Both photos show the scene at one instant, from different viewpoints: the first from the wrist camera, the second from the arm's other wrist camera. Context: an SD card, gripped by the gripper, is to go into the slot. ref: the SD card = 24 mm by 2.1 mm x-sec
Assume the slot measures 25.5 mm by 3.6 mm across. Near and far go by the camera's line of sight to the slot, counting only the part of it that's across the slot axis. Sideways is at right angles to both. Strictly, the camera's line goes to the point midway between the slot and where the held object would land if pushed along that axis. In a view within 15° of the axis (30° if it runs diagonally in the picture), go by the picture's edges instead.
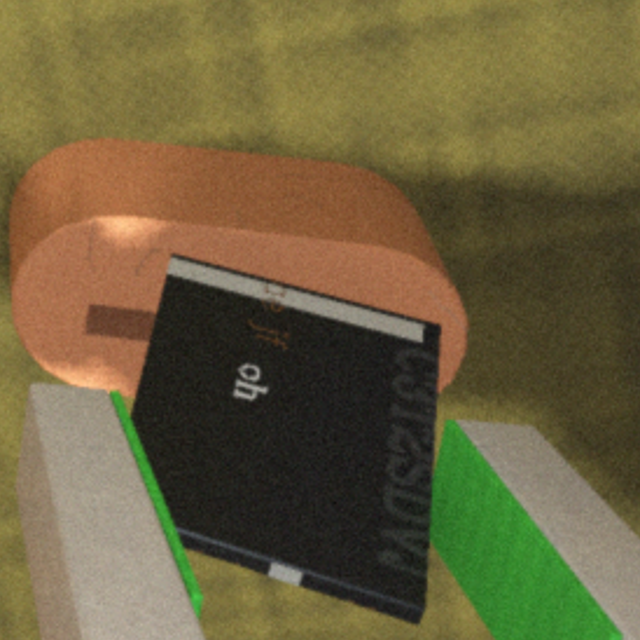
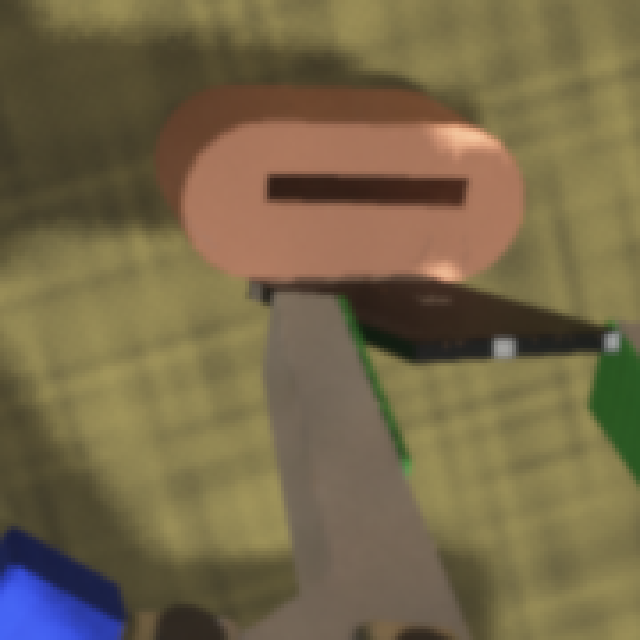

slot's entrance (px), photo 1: (216, 336)
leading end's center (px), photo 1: (300, 294)
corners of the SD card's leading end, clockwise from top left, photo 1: (172, 251), (441, 323), (435, 339), (168, 267)
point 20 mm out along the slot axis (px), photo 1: (246, 463)
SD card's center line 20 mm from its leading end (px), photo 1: (276, 452)
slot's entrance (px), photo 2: (367, 190)
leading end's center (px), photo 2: (336, 285)
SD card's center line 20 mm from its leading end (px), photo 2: (441, 320)
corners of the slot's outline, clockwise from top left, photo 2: (268, 173), (468, 178), (465, 206), (266, 201)
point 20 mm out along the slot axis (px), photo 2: (433, 251)
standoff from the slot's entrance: 6.4 mm
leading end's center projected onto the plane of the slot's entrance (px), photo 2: (319, 264)
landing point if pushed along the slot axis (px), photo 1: (288, 258)
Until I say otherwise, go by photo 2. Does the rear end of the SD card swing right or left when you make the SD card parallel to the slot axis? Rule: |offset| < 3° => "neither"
left
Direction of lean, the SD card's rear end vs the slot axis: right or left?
right
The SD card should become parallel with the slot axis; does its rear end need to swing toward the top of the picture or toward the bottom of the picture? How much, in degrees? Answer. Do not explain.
12° down
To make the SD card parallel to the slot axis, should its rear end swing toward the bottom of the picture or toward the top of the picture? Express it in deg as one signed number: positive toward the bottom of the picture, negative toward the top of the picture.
12
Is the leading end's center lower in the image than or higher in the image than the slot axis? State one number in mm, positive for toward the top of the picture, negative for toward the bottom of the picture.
-9.7
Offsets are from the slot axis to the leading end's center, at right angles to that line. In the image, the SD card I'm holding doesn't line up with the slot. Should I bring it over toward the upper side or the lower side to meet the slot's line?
upper
